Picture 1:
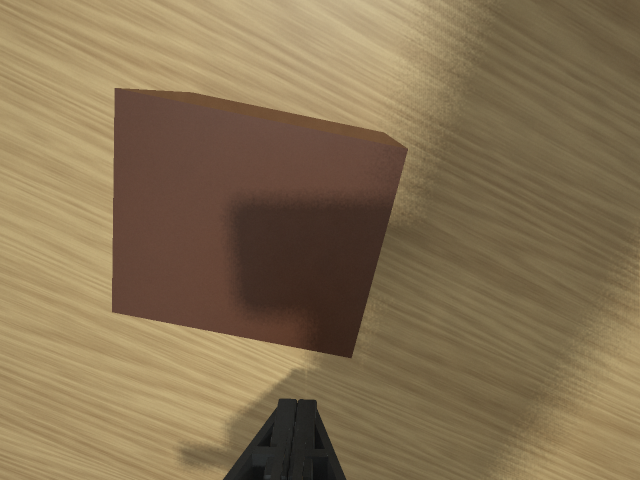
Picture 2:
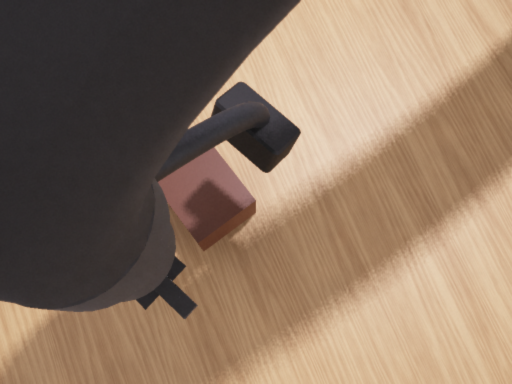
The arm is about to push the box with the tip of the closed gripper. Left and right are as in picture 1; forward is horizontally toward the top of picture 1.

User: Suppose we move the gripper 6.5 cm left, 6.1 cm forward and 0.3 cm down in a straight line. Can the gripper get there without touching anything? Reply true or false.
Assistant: false
